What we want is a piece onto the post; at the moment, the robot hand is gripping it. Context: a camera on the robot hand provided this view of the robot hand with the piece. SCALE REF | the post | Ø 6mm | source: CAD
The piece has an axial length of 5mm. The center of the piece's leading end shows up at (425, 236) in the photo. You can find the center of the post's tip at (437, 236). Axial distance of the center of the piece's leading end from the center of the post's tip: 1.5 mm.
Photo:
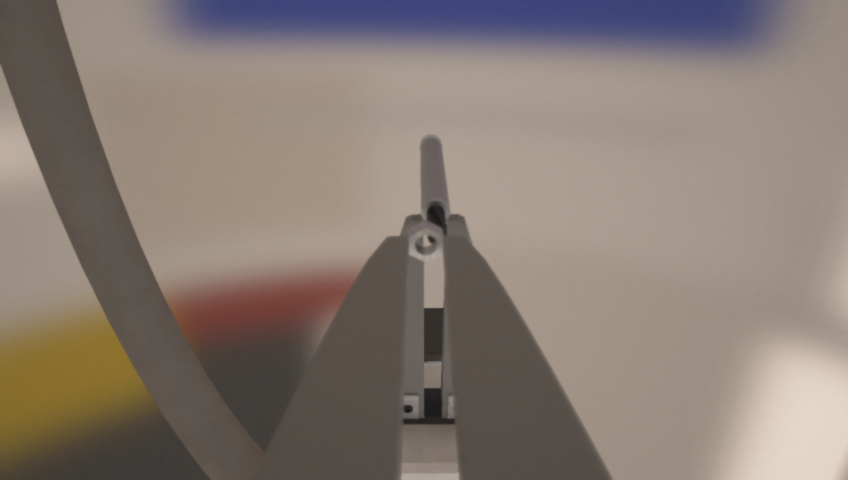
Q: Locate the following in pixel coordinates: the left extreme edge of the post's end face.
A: (427, 237)

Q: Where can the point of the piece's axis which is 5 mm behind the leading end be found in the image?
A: (426, 245)

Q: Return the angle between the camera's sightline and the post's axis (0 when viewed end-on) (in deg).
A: 25.8 degrees

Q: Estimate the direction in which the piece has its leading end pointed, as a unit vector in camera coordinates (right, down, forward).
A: [-0.05, -0.47, 0.88]

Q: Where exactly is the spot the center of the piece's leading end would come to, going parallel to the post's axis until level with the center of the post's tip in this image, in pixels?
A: (425, 234)

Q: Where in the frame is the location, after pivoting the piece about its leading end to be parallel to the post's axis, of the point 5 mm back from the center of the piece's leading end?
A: (425, 244)

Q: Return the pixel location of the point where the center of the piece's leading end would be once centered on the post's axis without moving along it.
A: (437, 239)

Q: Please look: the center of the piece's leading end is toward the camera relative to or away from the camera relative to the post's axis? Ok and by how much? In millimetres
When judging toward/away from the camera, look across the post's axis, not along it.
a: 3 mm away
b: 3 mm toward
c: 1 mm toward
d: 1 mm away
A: c

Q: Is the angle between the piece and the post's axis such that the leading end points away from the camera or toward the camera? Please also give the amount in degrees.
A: Toward, 2.0 degrees

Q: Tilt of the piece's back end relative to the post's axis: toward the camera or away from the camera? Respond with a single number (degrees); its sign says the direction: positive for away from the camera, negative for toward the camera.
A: 2.0

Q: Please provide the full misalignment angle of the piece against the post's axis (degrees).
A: 3.3 degrees
